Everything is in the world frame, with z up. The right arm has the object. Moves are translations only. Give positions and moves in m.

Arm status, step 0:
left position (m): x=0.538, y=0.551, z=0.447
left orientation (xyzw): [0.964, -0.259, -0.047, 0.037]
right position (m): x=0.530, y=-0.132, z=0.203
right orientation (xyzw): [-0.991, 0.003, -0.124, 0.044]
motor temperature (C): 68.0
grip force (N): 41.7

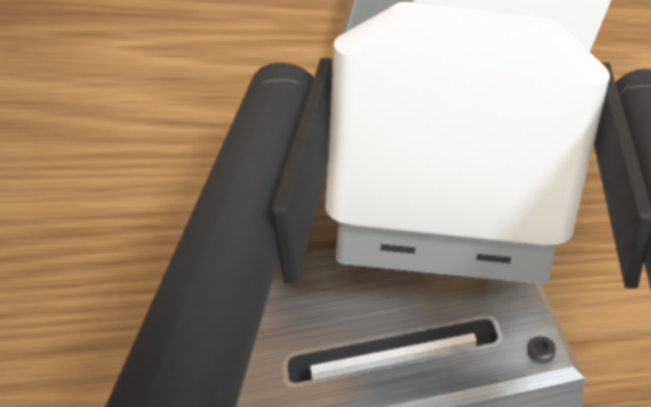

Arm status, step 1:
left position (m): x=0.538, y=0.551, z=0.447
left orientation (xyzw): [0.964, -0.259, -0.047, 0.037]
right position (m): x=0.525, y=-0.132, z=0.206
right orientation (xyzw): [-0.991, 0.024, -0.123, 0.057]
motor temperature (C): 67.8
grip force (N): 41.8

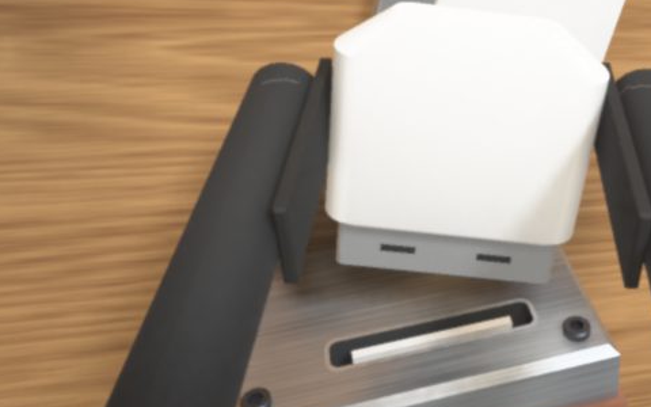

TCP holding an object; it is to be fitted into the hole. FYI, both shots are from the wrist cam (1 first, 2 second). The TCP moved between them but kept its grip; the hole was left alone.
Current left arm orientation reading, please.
[0.964, -0.259, -0.047, 0.037]
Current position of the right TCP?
x=0.525, y=-0.132, z=0.206
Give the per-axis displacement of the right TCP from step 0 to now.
x=-0.005, y=0.000, z=0.003
